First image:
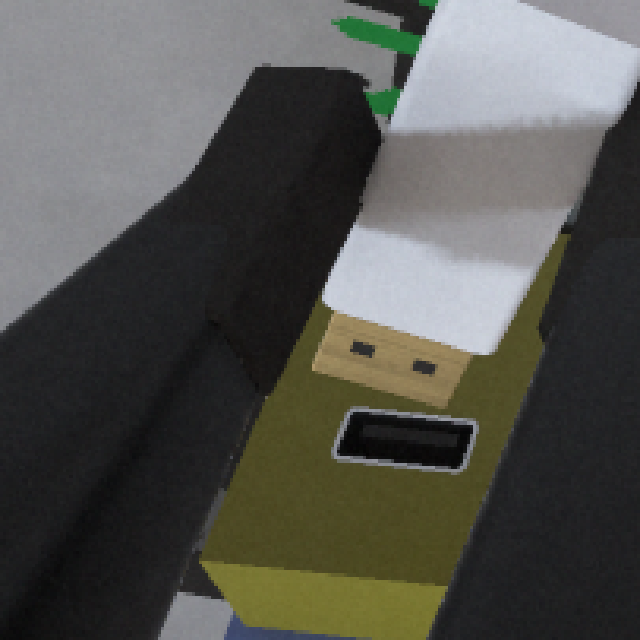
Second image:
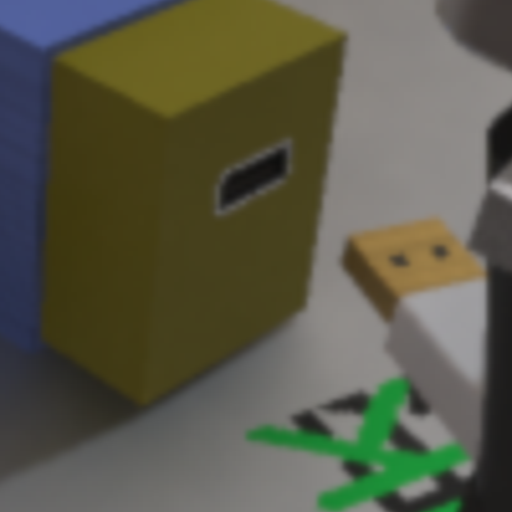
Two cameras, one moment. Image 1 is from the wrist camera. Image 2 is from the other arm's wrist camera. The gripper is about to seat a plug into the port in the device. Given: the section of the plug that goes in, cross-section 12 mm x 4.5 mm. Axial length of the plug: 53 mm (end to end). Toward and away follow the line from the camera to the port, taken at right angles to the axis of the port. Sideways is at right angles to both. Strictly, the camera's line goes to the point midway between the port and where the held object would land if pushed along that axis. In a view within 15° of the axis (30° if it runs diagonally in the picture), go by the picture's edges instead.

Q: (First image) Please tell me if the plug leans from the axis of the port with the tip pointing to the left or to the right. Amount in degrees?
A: Left, 21°

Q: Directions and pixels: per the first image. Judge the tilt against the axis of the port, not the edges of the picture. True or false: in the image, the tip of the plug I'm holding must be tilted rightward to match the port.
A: True

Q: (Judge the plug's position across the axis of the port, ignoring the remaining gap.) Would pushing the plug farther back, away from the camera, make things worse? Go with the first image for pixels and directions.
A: No
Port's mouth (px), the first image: (406, 439)
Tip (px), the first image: (386, 370)
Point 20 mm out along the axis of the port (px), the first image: (371, 346)
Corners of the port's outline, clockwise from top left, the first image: (352, 410), (475, 424), (460, 469), (335, 455)
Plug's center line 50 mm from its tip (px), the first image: (552, 13)
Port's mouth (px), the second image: (254, 177)
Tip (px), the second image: (388, 239)
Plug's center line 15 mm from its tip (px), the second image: (460, 327)
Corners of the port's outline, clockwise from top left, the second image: (222, 177), (290, 142), (285, 177), (218, 212)
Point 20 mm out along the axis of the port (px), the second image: (387, 247)
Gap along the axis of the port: 22 mm
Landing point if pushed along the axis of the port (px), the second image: (242, 163)
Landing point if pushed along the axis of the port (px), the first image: (423, 469)

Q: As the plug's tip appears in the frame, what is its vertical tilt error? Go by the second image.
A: Tip tilted up
